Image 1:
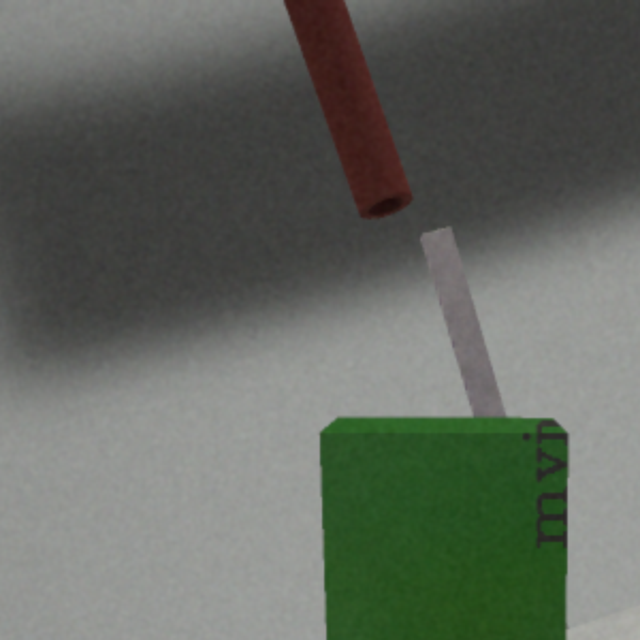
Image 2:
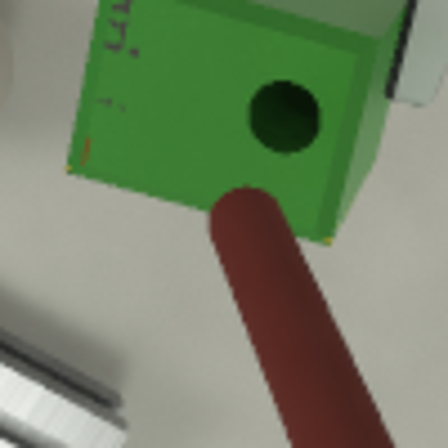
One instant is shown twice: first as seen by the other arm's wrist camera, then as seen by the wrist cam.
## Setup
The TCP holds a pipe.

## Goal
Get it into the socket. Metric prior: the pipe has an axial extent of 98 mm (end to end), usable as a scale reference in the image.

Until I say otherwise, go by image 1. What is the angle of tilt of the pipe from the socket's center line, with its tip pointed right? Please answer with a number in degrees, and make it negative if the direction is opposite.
+18.8

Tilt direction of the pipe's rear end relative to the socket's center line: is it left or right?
left

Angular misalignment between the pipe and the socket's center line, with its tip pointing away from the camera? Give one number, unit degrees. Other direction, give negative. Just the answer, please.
-6.3

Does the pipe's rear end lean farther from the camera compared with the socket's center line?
yes

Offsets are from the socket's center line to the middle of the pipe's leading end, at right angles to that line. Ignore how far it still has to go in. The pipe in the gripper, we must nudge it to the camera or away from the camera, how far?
To the camera, 5.3 mm.
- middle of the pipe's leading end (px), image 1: (386, 206)
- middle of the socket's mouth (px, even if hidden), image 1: (396, 419)
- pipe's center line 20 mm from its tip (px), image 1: (334, 59)
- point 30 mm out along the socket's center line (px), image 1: (391, 184)
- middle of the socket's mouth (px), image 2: (284, 117)
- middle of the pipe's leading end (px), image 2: (246, 223)
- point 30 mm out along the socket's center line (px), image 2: (239, 173)
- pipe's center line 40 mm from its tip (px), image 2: (320, 396)
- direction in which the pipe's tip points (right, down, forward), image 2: [-0.31, -0.48, 0.82]
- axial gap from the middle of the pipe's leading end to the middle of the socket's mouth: 0.0285 m
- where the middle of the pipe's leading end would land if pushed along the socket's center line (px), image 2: (287, 164)
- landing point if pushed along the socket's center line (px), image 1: (390, 420)
